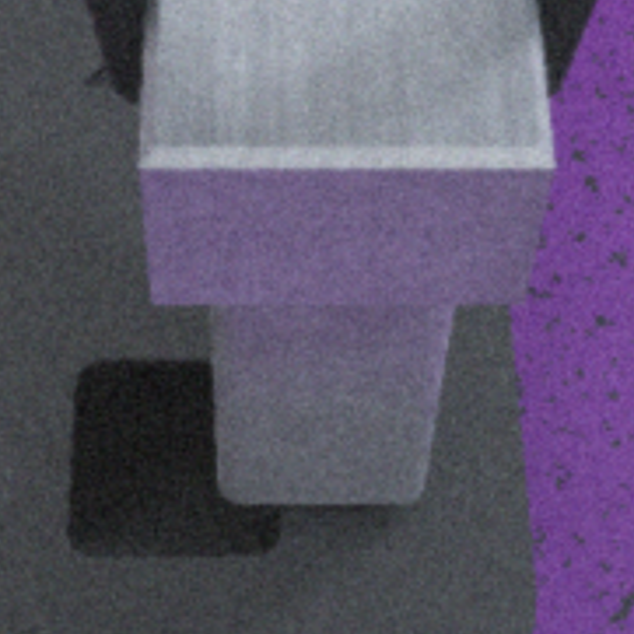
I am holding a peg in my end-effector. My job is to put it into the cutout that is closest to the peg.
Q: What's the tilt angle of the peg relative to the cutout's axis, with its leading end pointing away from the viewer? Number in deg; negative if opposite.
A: -1

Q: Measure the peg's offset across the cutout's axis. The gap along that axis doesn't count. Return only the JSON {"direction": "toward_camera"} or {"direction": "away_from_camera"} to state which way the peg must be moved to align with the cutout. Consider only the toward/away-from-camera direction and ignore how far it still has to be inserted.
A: {"direction": "toward_camera"}

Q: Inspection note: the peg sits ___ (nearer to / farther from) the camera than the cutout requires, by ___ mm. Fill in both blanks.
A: Farther from, 3.4 mm
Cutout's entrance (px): (175, 454)
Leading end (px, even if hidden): (319, 410)
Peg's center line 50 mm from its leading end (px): (335, 125)
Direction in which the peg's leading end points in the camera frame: [0.00, 0.60, 0.80]
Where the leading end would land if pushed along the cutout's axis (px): (318, 421)
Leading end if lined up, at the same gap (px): (174, 444)
